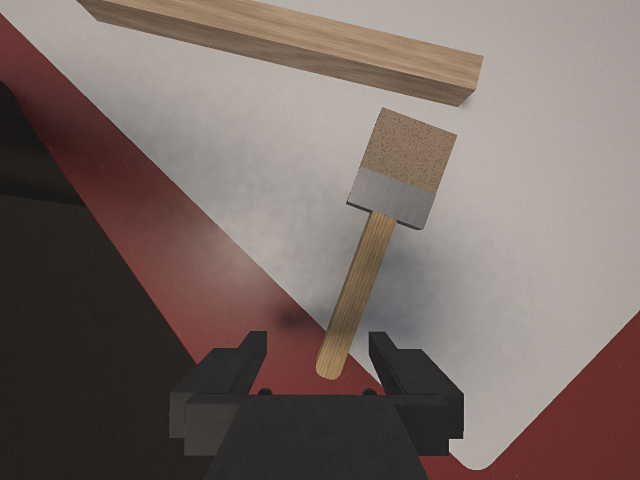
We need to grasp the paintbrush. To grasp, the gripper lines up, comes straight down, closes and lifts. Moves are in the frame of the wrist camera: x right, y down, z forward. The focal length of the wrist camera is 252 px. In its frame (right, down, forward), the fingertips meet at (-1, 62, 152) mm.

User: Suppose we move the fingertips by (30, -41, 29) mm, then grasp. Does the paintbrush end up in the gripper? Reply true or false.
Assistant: true
